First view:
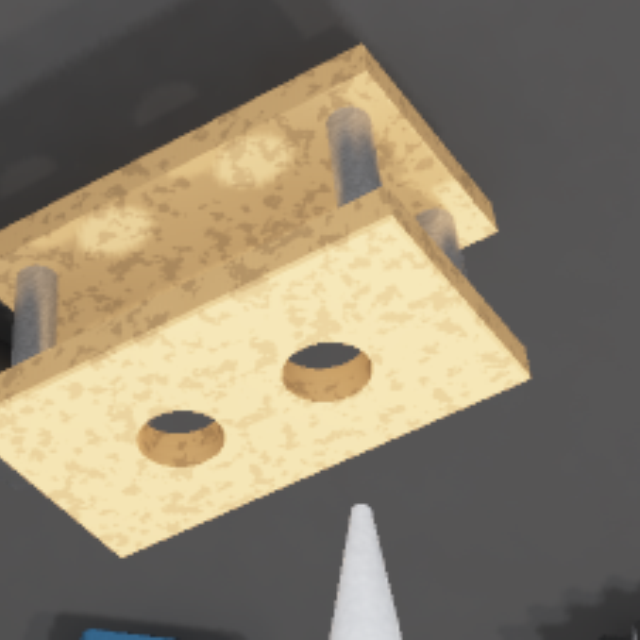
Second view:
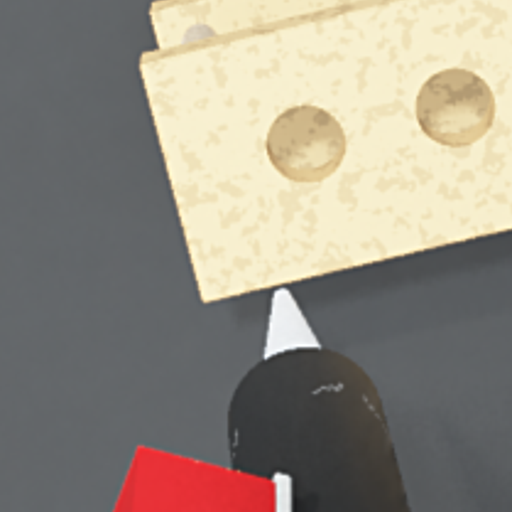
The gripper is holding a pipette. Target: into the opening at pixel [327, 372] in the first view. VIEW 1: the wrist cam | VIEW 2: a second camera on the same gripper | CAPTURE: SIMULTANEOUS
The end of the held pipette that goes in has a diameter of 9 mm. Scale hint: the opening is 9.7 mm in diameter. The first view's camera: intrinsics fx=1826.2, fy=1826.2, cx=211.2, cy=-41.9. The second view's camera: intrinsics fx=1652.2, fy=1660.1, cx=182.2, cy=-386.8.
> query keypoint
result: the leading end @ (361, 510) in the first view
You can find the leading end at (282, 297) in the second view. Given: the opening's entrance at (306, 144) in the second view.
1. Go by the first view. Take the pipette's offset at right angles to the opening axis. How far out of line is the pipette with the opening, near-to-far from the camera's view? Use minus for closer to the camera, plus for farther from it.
-8.4 mm

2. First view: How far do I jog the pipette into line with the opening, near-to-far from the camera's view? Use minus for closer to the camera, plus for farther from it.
+8.4 mm

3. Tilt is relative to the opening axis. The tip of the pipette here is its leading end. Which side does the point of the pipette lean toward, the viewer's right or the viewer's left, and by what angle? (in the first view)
The viewer's right, 5°

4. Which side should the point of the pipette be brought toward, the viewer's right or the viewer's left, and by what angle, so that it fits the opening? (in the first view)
The viewer's left, 5°

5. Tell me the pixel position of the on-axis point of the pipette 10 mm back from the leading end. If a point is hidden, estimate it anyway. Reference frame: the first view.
(364, 605)

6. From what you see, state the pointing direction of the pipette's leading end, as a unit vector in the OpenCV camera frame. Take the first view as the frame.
[0.04, -0.60, 0.80]

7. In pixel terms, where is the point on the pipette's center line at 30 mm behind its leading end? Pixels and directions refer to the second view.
(313, 467)

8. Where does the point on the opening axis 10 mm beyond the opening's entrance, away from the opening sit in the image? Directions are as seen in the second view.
(309, 176)

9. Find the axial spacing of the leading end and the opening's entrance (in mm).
23.3 mm

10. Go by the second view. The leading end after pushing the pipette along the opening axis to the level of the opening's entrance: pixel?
(278, 207)

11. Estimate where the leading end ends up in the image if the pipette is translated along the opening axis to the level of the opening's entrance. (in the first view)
(336, 317)
